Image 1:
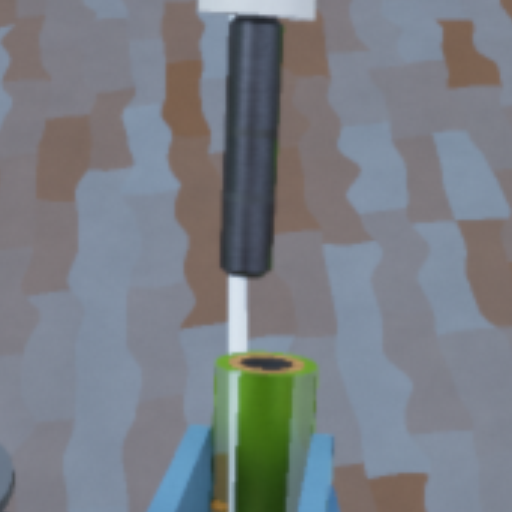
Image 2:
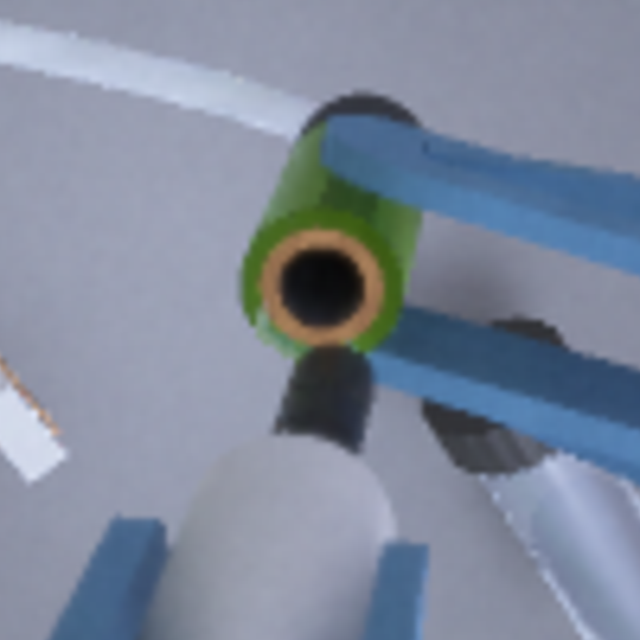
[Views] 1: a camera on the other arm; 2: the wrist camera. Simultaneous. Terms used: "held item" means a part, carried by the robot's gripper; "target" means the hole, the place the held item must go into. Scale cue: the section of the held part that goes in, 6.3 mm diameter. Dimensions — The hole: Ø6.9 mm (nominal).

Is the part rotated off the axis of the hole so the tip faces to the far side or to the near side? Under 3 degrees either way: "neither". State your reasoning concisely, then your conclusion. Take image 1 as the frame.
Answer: If it were straight, the part would be seen about 80° from end-on
It's seen about 80° from end-on
Its rear end leans 80 - 80 = 0°
Answer: neither
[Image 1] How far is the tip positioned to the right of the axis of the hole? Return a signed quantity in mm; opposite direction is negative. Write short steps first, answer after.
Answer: Tip at [245, 275], hole at [266, 363]
Gap along the axis ≈ 11.5 mm
Pushed straight in, it lands at [241, 367]
Its miss has a component of 25.3 px left
Scale that way ≈ 8.11 px/mm
Offset = 25.3 / 8.11 = 3.1 mm
Answer: -3.1
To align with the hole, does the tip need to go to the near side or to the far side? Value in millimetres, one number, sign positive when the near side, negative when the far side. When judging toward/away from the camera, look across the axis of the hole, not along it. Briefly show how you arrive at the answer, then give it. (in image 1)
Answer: Image 1: tip at [245, 275], hole at [266, 363]
Image 2: tip at [334, 379], hole at [321, 287]
Let g be the gap along the axis, d the offset away from image 1's camera, and s the offset to the right in image 1
s ≈ -3.1 mm
In image 1 it looks 10.5 mm out along the axis: 0.97 g + 0.24 d = 10.5
In image 2 it looks 3.0 mm across the axis (right is positive): -0.99 d - 0.11 s = 3.0
Solving: g = 11.5 mm, d = -2.7 mm
Answer: -2.7
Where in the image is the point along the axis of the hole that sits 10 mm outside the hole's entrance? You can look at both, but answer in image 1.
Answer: [270, 284]
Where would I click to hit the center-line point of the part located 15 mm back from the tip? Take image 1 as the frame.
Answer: [251, 148]
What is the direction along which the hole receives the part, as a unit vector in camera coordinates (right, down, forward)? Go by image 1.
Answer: [-0.07, 0.96, 0.26]
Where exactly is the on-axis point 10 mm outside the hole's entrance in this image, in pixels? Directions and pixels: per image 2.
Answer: [308, 326]
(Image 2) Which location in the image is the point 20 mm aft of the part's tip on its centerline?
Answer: [306, 474]
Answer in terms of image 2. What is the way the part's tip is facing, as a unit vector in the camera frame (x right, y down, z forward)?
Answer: [-0.02, -0.32, 0.95]
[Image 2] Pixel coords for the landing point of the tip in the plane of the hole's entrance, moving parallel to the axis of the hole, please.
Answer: [347, 332]
